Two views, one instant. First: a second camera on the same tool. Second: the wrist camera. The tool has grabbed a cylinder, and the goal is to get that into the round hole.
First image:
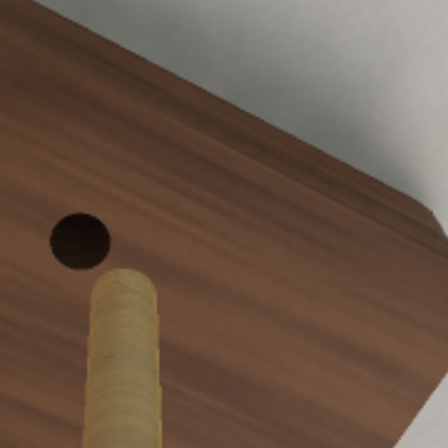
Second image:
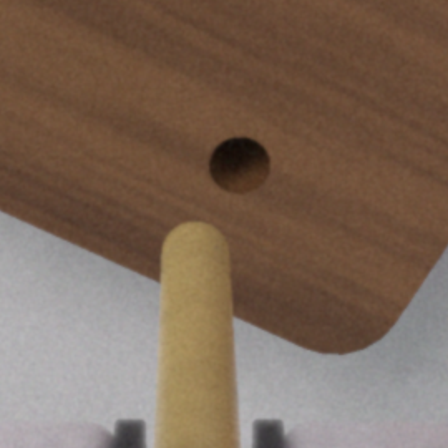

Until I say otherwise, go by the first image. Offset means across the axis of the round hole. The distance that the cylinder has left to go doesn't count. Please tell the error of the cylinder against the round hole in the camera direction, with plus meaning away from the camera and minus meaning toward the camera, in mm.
-1.4 mm

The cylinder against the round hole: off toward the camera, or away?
toward the camera

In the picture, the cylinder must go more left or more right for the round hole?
More left

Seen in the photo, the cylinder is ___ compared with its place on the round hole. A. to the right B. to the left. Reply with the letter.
A

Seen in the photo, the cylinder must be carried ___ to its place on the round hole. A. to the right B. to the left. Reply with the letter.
B

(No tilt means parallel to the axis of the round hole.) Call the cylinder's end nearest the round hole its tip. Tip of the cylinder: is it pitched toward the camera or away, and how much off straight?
Toward, 3.3°

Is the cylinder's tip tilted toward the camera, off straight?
Yes.
